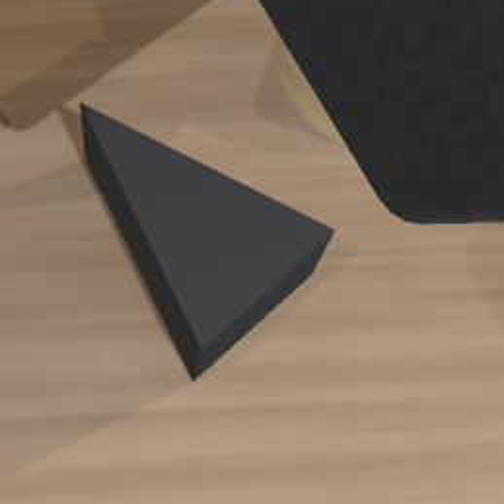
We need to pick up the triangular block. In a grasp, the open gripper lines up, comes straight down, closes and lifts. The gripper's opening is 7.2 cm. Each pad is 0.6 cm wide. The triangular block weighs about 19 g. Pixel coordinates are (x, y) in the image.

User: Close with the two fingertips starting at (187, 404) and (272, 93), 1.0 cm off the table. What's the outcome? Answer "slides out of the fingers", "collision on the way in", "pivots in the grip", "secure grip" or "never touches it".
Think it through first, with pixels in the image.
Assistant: Way in: clear.
The fingers overlap it by 1.3 cm from their tips.
Width at the pads: 3.4 cm
Once gripped, the pads press on it about 5° from head-on.
Weight: about 19 g
Center of mass: (198, 246), 1.1 cm horizontally from the middle of where it's gripped
The pads can hold that.
Answer: secure grip
